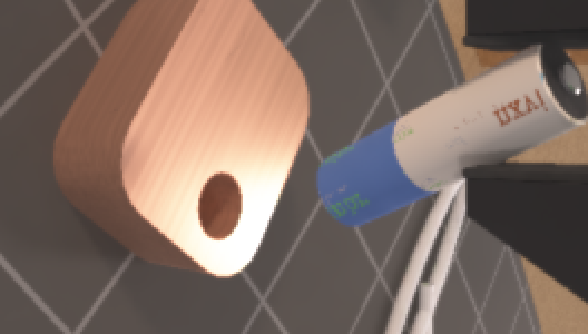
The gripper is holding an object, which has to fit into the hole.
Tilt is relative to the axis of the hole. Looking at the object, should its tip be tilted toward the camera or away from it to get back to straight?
toward
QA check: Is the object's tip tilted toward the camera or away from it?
The tip is tilted 15° away from the camera.
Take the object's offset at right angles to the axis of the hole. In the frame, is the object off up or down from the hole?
up
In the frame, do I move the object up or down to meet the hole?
down
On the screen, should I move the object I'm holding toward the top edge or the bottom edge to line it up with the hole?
bottom
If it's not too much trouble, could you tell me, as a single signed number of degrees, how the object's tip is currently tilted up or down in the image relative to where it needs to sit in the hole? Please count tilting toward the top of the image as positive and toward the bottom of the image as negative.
-21°
